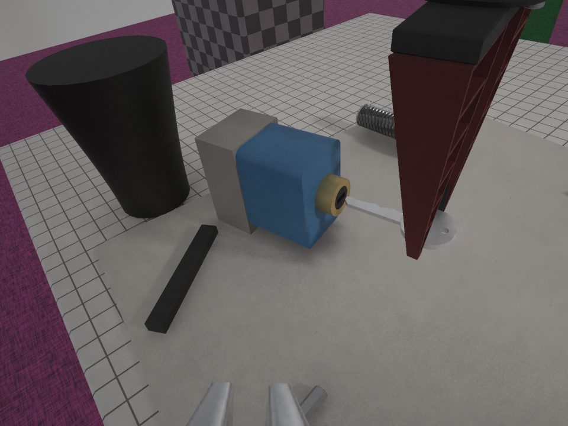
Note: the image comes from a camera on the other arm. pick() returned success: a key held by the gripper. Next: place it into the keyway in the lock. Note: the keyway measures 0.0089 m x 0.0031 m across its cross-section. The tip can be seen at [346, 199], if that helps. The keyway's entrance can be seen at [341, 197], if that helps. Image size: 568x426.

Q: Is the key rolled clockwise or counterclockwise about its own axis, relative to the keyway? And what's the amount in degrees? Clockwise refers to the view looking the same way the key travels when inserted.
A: Can't tell exactly from this view: probably between 23 degrees clockwise and 9 degrees counterclockwise. I'd look again from closer, or from another side.
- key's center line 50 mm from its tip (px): [436, 230]
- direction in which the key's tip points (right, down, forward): [-0.81, -0.32, 0.49]
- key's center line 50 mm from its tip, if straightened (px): [436, 230]
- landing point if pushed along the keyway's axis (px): [340, 197]
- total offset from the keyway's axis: 1.4 mm
